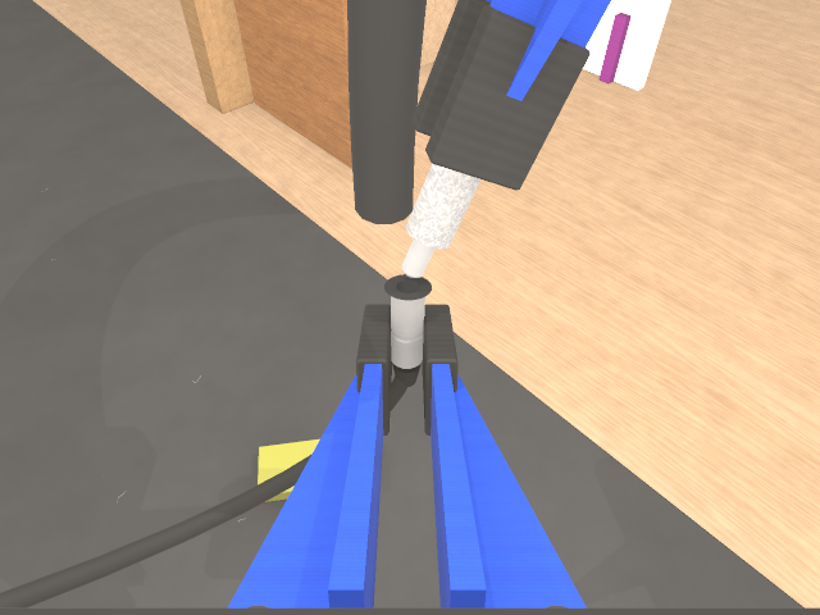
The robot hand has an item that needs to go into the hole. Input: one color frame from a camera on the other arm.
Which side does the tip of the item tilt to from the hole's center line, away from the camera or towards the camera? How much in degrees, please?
2° towards

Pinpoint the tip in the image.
(410, 273)

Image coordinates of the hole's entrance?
(408, 286)

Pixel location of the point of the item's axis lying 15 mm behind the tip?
(434, 221)

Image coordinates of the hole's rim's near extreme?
(407, 293)

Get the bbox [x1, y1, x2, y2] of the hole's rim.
[396, 280, 420, 293]

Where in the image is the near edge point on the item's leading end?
(410, 277)

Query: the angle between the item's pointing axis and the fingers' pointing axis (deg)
0

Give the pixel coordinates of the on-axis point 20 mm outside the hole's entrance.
(409, 211)

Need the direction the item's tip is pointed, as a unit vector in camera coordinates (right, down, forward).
[-0.36, 0.79, 0.50]

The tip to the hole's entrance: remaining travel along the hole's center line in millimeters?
1.8 mm

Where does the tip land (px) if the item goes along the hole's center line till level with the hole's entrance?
(410, 280)

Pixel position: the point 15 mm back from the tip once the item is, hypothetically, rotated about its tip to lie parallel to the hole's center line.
(412, 217)
